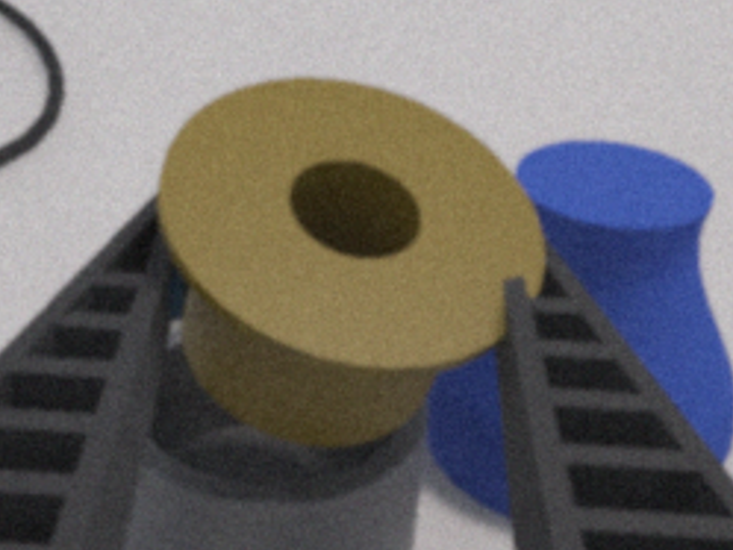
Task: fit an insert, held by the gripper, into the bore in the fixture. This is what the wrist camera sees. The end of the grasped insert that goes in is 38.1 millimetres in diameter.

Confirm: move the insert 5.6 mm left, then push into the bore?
Not yet. Tilt the insert's tail end 10.6° left and 17.1° away from the camera, pivoting on its bottom. Then make that move, and push it straight in.
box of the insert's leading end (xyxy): [180, 239, 434, 445]
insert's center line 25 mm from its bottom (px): (351, 220)
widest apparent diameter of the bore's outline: 266 px
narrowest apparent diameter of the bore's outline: 161 px
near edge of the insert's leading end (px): (299, 443)
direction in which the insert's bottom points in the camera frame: [-0.21, 0.65, 0.73]
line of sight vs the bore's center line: 53.1°
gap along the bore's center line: 11.3 mm
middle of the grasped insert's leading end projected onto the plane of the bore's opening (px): (306, 398)
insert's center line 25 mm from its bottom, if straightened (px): (317, 183)
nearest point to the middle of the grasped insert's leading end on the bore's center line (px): (271, 334)
